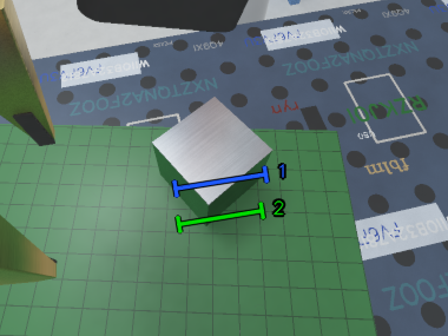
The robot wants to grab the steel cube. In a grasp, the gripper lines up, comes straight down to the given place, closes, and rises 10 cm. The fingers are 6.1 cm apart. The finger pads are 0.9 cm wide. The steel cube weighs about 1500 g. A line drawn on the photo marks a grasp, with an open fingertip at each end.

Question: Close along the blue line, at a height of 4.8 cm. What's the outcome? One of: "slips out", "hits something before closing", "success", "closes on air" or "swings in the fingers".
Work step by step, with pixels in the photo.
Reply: Open fingertips: (175, 188) and (265, 174)
Way in: clear.
The fingers overlap it by 0.9 cm from their tips.
They meet a corner or a slope.
That's too steep for friction to hold.
Answer: slips out
